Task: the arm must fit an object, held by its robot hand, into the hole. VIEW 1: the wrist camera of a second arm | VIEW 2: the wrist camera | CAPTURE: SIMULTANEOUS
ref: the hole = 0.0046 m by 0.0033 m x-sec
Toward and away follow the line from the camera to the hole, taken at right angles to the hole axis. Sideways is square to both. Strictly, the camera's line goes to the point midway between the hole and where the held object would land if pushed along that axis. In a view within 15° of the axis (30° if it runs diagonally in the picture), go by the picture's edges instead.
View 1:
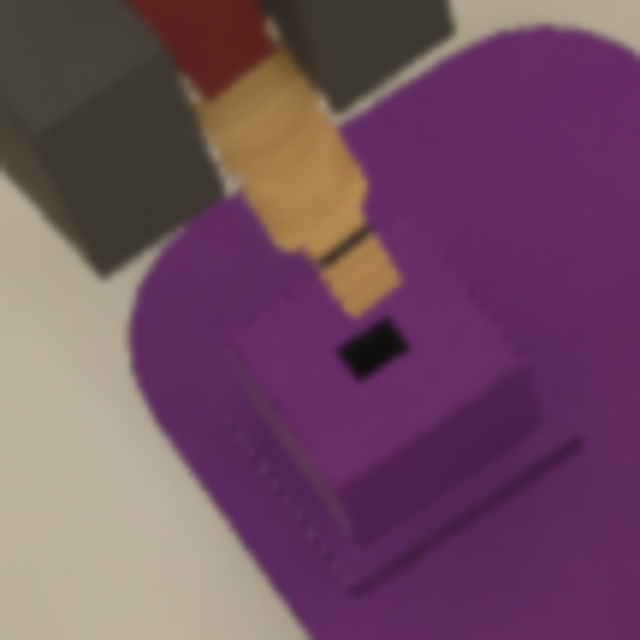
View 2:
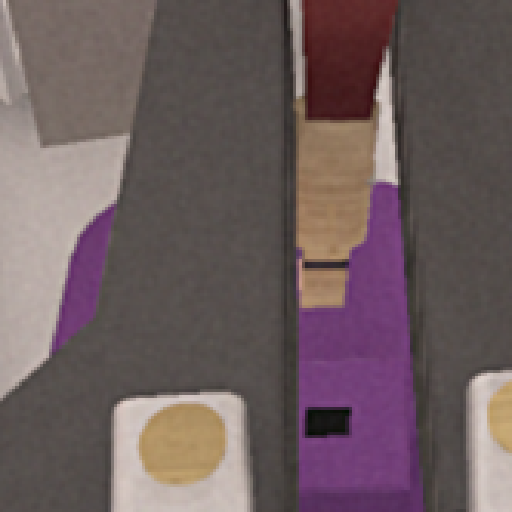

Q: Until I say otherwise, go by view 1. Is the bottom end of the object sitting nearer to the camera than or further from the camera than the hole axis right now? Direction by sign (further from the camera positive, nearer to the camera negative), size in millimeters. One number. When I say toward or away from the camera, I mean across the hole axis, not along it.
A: -3

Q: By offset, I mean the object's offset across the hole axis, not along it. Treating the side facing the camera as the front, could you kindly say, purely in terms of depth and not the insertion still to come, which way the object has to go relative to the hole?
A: Toward the back

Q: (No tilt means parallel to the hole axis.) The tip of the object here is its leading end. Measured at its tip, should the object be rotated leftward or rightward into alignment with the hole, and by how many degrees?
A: Leftward, 7°

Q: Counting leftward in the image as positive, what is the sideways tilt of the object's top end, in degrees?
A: 7°

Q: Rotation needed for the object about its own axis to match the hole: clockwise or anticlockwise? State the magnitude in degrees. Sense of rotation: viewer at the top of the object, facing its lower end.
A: 3 deg clockwise

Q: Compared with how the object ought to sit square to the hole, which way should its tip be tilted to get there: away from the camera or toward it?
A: Away from the camera

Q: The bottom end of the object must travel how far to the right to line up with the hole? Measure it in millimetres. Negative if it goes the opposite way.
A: -1

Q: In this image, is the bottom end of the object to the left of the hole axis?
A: No
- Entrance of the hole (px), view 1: (373, 348)
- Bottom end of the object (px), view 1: (367, 286)
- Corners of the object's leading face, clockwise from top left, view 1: (331, 292), (379, 255), (402, 281), (354, 319)
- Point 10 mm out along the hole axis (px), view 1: (350, 285)
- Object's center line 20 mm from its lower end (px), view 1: (272, 133)
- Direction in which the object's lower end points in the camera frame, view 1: [0.17, 0.46, 0.87]
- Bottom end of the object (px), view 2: (321, 295)
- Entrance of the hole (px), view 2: (327, 422)
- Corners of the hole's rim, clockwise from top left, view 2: (304, 408), (350, 406), (350, 436), (303, 437)
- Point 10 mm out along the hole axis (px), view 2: (323, 361)
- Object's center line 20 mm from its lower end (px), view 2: (332, 168)
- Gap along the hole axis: 15 mm
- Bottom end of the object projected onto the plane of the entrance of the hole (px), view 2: (327, 390)
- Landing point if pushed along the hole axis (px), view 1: (402, 385)
